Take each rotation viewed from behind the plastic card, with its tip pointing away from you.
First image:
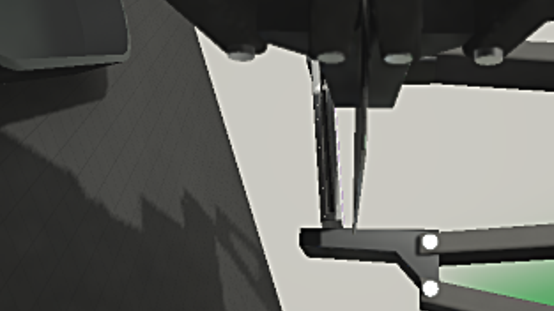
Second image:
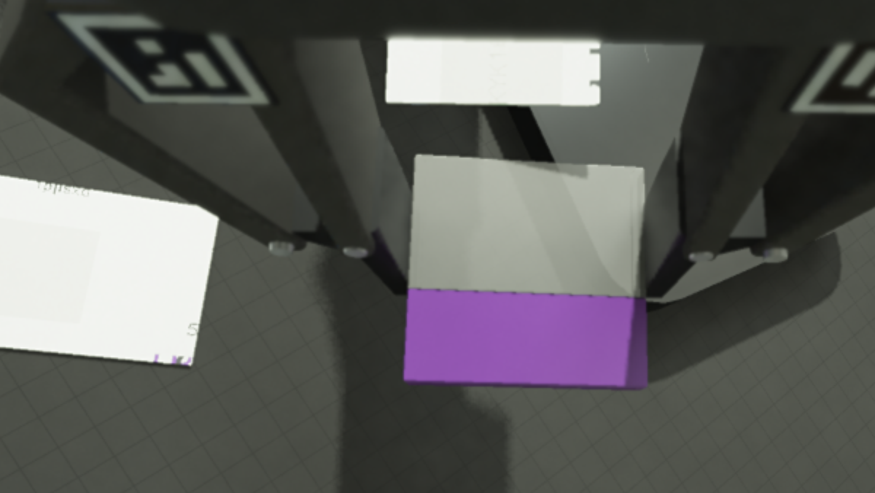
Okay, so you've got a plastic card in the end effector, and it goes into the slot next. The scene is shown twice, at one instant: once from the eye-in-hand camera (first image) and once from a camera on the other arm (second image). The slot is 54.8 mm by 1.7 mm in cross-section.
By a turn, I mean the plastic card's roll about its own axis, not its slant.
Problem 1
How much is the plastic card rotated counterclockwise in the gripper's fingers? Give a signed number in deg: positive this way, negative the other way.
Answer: 0
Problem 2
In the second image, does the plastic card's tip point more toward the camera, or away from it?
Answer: Toward
